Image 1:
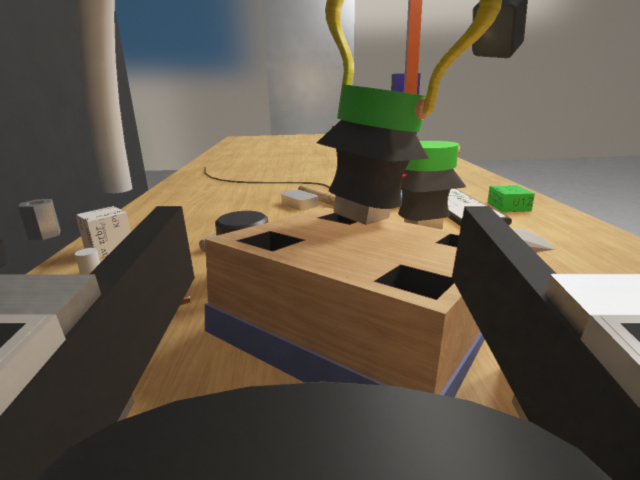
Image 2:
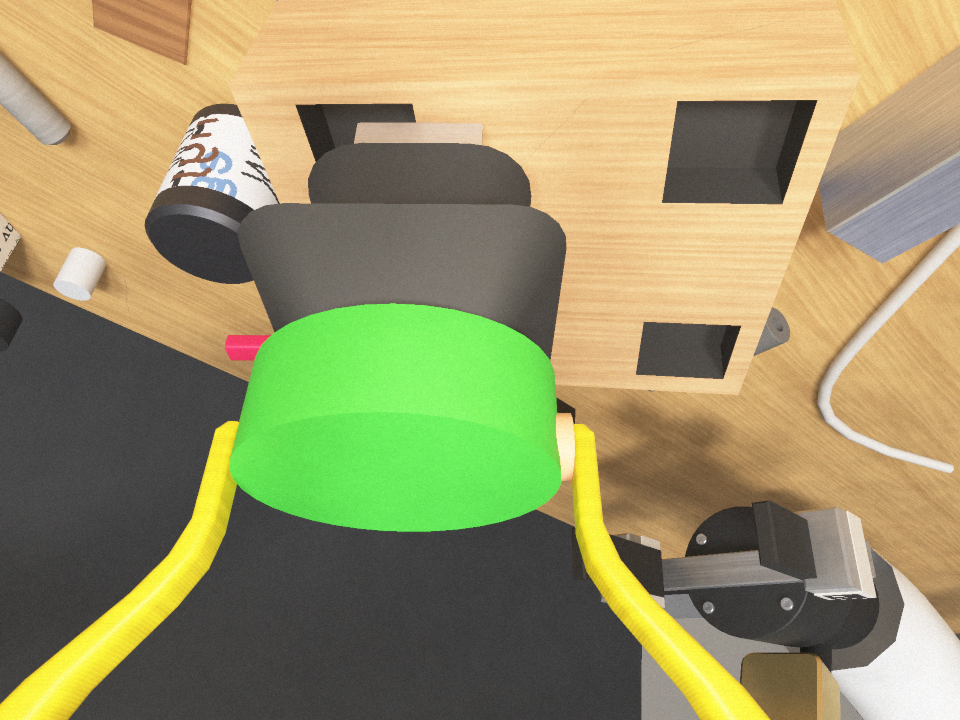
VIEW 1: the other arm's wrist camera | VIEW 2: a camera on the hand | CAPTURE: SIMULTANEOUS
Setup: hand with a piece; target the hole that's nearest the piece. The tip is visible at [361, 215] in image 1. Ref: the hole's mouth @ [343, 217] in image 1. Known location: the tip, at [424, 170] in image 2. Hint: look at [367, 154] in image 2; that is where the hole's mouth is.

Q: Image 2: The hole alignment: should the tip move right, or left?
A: Left
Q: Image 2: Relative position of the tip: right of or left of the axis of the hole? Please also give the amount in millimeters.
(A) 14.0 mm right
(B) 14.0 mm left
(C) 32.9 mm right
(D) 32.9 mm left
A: A
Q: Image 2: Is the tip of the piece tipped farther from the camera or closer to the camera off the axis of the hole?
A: Farther
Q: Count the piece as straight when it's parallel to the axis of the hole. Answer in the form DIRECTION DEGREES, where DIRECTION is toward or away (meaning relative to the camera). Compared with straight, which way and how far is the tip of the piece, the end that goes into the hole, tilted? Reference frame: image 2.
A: away 2.7
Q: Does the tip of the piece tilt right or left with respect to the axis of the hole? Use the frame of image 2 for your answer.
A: Left
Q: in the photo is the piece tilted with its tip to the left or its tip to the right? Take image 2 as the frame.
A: left
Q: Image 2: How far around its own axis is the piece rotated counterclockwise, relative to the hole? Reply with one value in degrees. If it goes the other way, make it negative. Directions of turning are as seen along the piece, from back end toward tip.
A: -5.6
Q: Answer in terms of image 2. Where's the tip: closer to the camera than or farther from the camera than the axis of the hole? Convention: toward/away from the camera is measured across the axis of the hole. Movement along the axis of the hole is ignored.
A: Closer
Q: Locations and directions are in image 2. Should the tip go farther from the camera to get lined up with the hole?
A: Yes
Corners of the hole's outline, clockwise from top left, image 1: [315, 217], [337, 211], [370, 217], [349, 225]
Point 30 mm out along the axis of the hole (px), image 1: [345, 175]
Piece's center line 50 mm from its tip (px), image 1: [374, 141]
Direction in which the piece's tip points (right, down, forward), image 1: [-0.14, 0.93, 0.34]
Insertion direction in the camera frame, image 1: [-0.04, 0.96, 0.27]
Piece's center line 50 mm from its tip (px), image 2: [409, 336]
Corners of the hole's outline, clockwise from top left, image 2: [295, 104], [412, 103], [431, 199], [328, 198]
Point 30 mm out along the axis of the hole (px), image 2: [335, 242]
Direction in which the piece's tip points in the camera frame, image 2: [0.01, -0.81, 0.58]
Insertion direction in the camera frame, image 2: [0.13, -0.81, 0.57]
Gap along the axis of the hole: 4.2 mm
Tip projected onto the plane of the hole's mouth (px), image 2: [427, 158]
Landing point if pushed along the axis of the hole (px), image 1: [360, 221]
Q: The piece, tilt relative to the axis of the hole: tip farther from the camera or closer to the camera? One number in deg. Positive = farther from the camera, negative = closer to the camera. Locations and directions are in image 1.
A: 3.9
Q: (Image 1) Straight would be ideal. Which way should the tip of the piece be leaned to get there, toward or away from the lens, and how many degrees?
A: Toward the lens, 3.9°
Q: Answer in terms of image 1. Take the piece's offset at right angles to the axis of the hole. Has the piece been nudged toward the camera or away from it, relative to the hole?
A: Toward it
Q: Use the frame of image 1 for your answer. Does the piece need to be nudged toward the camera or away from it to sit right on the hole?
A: Away from it
